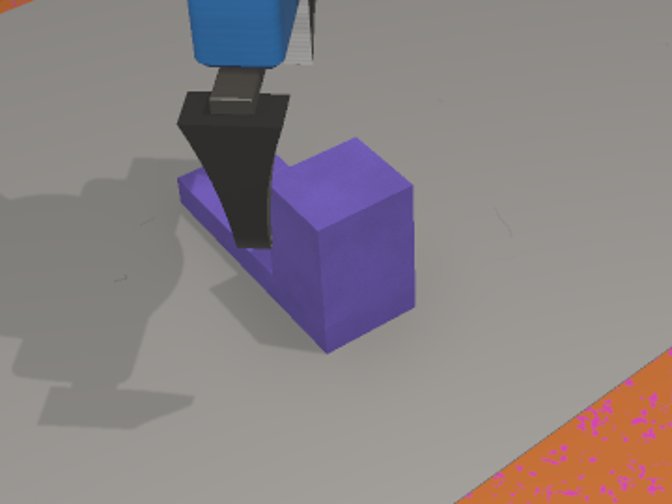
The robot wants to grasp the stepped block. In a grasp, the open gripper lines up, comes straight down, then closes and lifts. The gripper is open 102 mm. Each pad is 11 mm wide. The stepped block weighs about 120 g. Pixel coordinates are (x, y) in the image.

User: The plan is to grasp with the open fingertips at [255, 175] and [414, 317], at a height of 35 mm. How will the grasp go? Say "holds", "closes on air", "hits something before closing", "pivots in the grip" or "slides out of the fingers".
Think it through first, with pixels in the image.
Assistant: Way in: clear.
The fingers overlap it by 27 mm from their tips.
Width at the pads: 36 mm
Once gripped, the pads press on it head-on.
Weight: about 120 g
Center of mass: [317, 235], 18 mm horizontally from the middle of where it's gripped
The pads can hold that.
Answer: holds
